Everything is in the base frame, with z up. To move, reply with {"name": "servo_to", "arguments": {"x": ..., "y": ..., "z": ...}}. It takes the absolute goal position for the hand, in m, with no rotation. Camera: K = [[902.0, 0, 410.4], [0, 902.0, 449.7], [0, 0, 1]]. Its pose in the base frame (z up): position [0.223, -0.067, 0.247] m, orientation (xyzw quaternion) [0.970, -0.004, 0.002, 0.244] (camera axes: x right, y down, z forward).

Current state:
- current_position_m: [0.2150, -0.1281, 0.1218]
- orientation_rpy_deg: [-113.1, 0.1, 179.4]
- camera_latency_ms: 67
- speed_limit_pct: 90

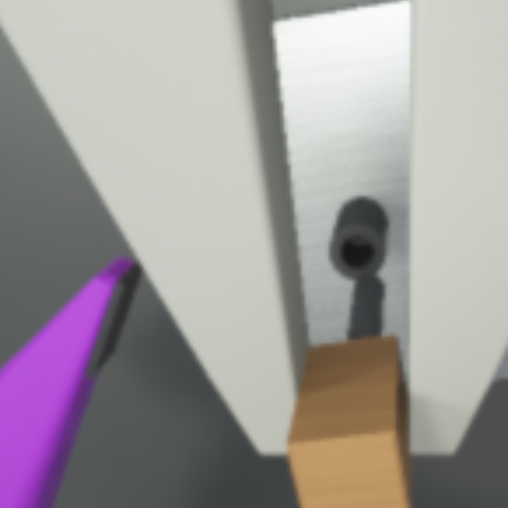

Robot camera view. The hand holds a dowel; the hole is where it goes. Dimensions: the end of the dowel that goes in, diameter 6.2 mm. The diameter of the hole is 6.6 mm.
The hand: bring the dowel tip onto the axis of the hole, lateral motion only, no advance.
{"name": "servo_to", "arguments": {"x": 0.2127, "y": -0.1222, "z": 0.1218}}
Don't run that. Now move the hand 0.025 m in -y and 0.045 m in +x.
{"name": "servo_to", "arguments": {"x": 0.2600, "y": -0.1531, "z": 0.1218}}
